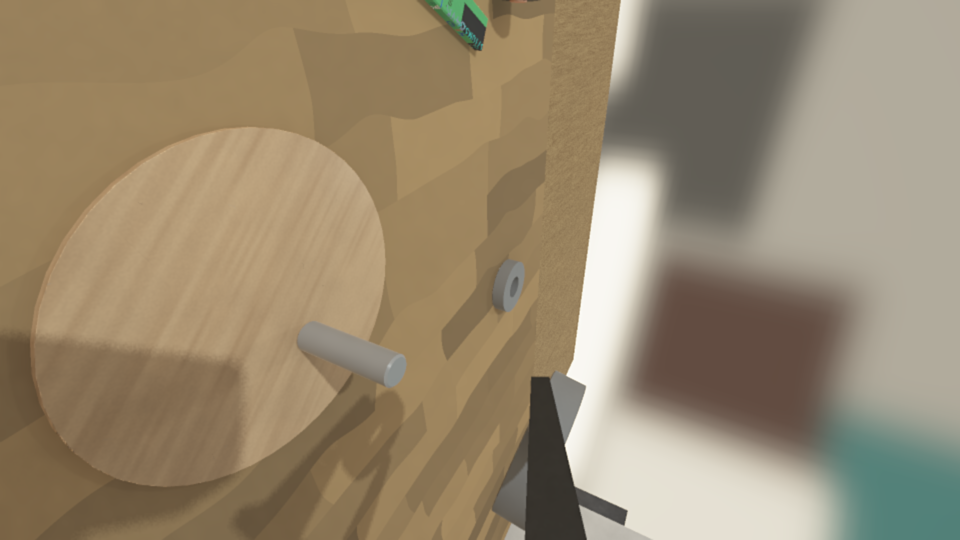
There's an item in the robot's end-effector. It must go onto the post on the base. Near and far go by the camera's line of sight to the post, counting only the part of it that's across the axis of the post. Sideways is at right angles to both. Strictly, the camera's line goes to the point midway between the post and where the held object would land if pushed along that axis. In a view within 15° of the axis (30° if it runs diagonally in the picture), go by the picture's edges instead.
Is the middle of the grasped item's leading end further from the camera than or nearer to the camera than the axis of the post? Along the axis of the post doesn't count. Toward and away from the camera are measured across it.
nearer

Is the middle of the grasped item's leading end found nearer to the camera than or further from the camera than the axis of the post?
nearer

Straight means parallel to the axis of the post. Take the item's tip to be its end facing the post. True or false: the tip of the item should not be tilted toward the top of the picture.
True

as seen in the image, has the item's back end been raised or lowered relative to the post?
it's been lowered.

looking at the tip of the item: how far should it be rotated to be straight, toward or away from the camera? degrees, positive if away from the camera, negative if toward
+10°

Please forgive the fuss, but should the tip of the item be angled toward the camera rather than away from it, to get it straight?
No
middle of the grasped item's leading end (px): (524, 436)
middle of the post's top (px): (397, 371)
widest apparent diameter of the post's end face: 32 px
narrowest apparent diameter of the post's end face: 15 px
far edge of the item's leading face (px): (526, 435)
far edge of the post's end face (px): (403, 374)
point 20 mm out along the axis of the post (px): (447, 392)
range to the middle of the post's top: 14.9 cm
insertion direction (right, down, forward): [-0.89, -0.24, 0.40]
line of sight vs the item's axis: 89°
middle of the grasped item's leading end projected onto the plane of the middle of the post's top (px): (389, 379)
